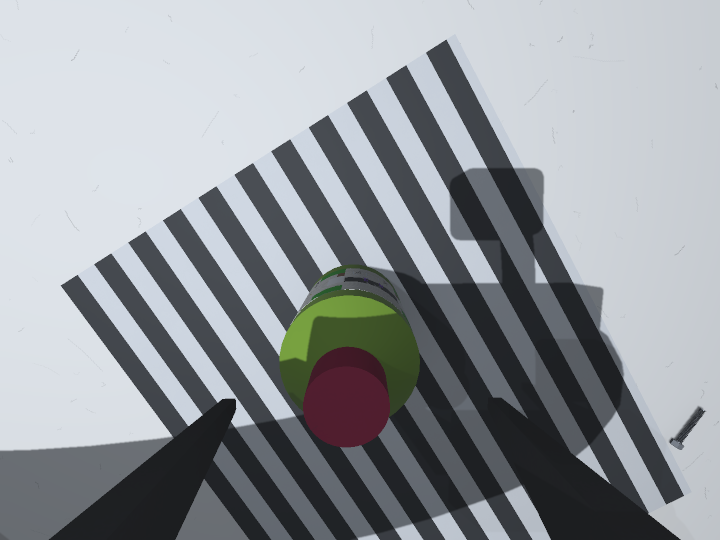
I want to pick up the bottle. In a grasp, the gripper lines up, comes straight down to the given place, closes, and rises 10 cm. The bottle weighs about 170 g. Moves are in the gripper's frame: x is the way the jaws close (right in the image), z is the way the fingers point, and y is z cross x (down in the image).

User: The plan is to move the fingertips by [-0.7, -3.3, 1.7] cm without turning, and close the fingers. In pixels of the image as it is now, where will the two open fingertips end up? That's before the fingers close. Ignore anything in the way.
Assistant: [225, 293] and [457, 292]

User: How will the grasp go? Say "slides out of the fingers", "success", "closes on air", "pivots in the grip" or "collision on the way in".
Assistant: closes on air
